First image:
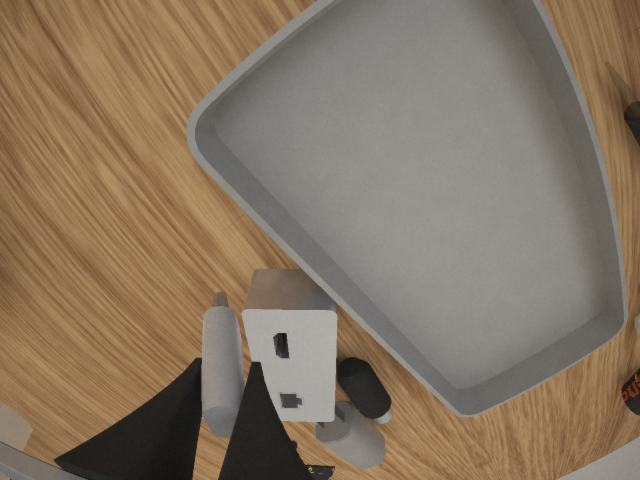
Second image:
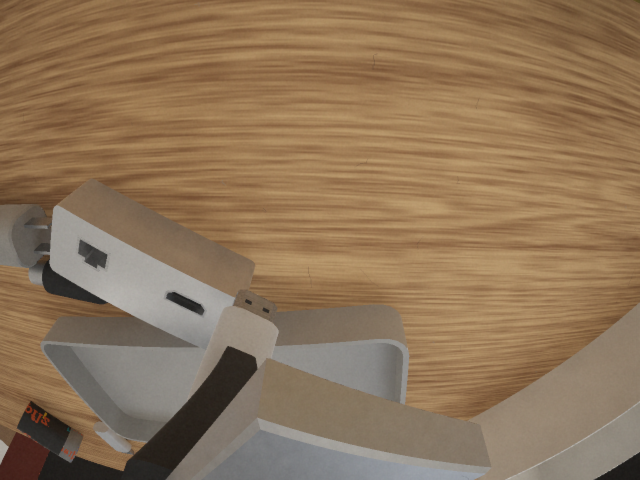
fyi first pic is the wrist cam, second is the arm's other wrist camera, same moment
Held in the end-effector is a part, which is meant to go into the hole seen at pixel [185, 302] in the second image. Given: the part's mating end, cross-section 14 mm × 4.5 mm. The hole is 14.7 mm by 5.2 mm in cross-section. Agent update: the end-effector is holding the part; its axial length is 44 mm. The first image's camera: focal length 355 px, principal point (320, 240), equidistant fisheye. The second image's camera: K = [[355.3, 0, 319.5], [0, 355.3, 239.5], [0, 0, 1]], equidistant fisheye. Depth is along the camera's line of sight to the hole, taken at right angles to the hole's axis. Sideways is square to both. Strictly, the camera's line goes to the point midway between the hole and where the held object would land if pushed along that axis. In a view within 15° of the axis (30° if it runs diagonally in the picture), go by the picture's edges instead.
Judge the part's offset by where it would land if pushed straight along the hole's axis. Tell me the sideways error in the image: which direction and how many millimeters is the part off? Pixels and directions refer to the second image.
Right, 23.0 mm

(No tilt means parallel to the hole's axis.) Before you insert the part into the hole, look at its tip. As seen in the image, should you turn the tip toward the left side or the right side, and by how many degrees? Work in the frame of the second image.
The left side, 3 degrees

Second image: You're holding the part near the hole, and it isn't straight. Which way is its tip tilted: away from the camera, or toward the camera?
toward

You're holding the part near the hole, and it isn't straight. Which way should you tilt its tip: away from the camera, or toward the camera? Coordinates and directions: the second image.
away

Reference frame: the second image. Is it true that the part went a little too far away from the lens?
No

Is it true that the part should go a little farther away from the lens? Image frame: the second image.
Yes
